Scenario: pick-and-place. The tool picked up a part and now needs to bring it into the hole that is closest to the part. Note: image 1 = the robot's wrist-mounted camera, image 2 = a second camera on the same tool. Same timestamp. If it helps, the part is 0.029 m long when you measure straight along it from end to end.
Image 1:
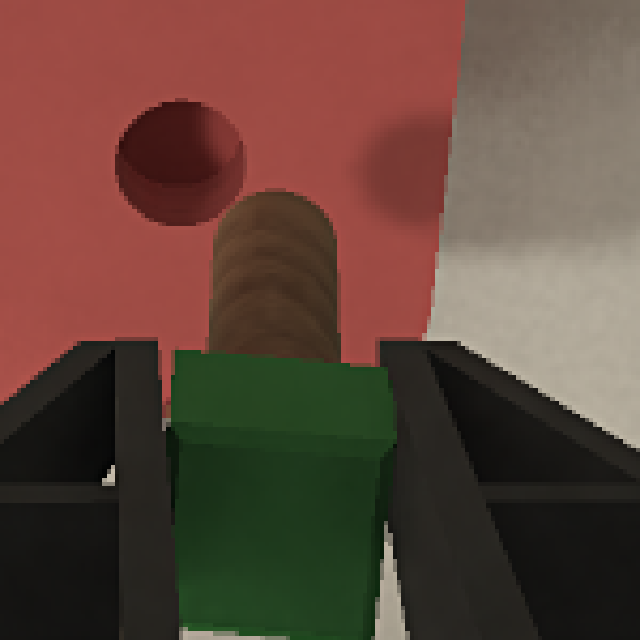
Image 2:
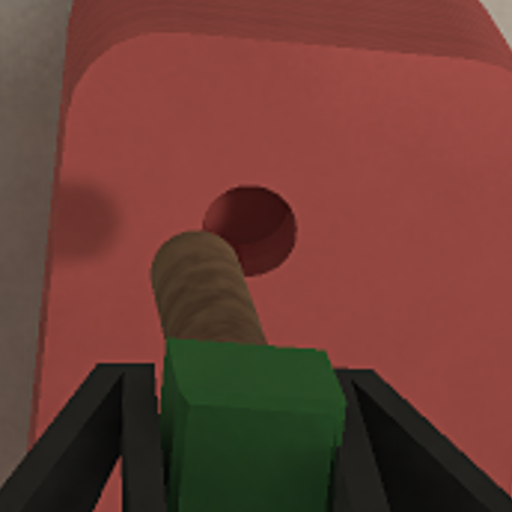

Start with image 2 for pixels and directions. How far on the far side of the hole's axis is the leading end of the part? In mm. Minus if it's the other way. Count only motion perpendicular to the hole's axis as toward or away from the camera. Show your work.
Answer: Image 2: tip at (195, 273), hole at (249, 231)
Image 1: tip at (275, 248), hole at (181, 164)
Let g be the gap along the axis, d the offset away from image 2's camera, and s the offset to the right in image 2
s ≈ -3.6 mm
In image 2 it looks 1.8 mm out along the axis: 0.34 g + 0.94 d + 0.03 s = 1.8
In image 1 it looks 3.8 mm out along the axis: 0.3 g - 0.95 d + 0.09 s = 3.8
Solving: g = 9.4 mm, d = -1.4 mm
So: -1.4
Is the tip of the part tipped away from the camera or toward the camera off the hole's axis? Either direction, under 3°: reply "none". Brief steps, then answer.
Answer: Tip at (195, 273)
20 mm back along its center line: (233, 404)
If it were straight, that would be at (212, 413)
The difference has a component of 6.3 px toward the camera
At about 18.78 px/mm, that's 6.3 / 18.78 = 0.3 mm
Its rear end leans asin(0.3 / 20) = 1° that way, so its tip points away from the camera
So: none
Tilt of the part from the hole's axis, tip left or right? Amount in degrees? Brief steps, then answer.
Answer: Tip at (195, 273)
20 mm back along its center line: (233, 404)
If it were straight, that would be at (212, 413)
The difference has a component of 21.6 px right
At about 19.99 px/mm, that's 21.6 / 19.99 = 1.1 mm
Its rear end leans asin(1.1 / 20) = 3° that way, so its tip points left
So: Left, 3°
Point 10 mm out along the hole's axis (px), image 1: (186, 236)
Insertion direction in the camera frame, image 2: [0.02, -0.20, 0.98]
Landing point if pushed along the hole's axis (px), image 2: (188, 219)
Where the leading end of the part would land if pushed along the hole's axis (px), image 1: (265, 179)
